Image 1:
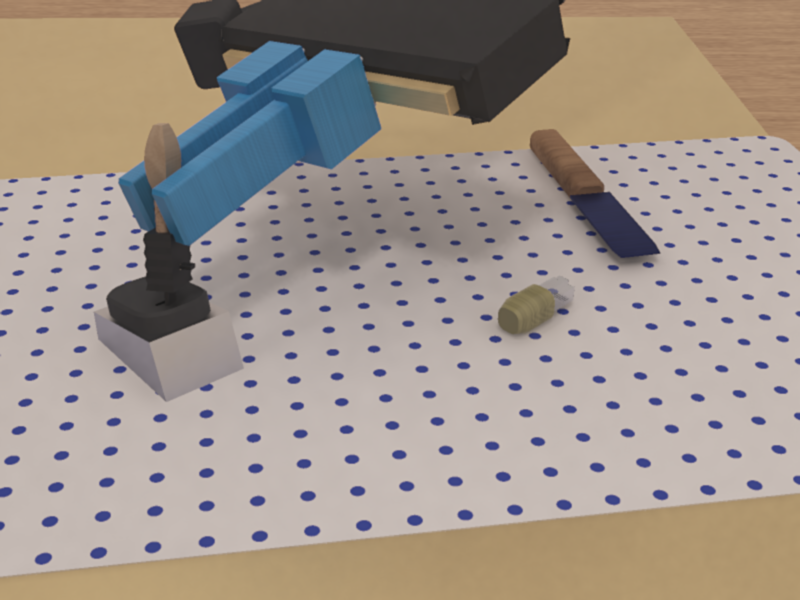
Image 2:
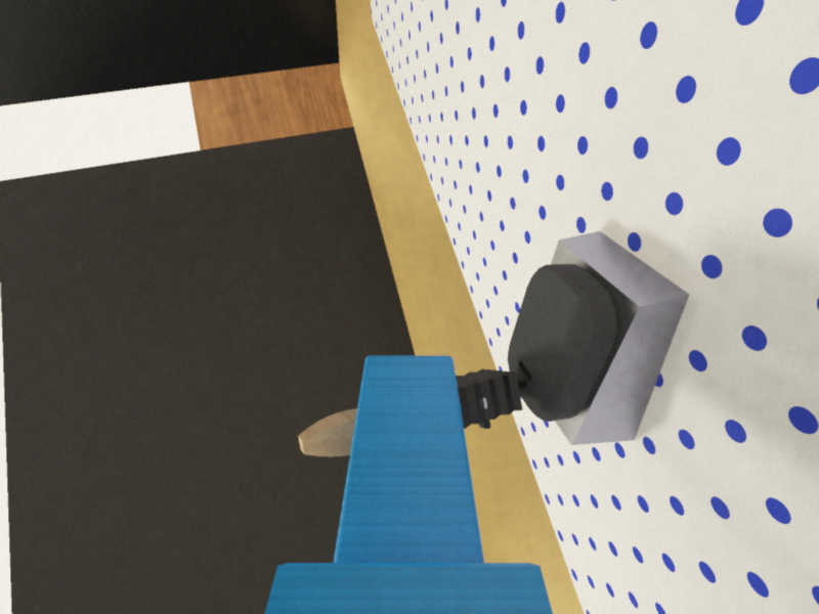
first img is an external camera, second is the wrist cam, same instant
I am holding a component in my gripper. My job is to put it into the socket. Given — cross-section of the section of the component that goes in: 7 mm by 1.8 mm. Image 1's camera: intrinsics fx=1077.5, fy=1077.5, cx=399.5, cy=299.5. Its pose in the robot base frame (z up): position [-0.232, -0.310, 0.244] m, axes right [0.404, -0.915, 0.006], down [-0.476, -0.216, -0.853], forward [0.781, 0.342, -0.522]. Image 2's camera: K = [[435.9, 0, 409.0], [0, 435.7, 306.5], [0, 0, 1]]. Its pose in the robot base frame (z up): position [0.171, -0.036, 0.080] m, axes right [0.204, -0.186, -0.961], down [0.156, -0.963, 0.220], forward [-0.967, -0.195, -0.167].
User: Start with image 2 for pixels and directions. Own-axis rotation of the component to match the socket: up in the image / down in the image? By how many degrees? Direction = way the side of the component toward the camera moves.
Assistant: down, 38°
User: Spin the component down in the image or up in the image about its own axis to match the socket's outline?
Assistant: down
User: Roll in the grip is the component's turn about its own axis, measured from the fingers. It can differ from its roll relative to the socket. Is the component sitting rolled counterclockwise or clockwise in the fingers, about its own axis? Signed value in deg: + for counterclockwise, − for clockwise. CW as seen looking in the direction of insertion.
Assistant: +30
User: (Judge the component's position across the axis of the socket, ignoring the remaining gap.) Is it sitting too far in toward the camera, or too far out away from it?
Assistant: Too far out away from it
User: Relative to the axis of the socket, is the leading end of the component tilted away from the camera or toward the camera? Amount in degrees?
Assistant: away, 6°
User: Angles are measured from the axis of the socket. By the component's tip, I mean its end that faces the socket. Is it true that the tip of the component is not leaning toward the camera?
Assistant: Yes
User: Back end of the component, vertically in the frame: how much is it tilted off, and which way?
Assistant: 7°, down
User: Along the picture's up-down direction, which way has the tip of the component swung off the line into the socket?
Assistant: Upward
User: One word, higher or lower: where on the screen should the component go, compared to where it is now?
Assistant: higher
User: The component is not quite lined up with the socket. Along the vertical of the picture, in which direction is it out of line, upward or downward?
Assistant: Downward
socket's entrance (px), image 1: [164, 301]
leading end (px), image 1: [170, 302]
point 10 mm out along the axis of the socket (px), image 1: [159, 277]
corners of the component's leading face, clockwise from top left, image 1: [164, 305], [172, 299], [176, 300], [169, 305]
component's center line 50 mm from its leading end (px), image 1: [163, 172]
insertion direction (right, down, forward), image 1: [0.12, 0.92, 0.38]
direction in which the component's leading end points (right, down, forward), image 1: [-0.01, 0.95, 0.30]
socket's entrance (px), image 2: [524, 371]
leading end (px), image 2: [519, 383]
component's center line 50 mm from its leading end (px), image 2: [367, 426]
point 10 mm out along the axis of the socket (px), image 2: [495, 374]
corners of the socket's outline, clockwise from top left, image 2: [520, 359], [531, 376], [529, 382], [518, 365]
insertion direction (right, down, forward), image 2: [0.96, -0.06, 0.28]
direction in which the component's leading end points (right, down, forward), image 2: [0.90, -0.16, 0.40]
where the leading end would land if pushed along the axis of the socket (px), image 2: [521, 382]
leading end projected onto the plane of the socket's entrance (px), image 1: [171, 304]
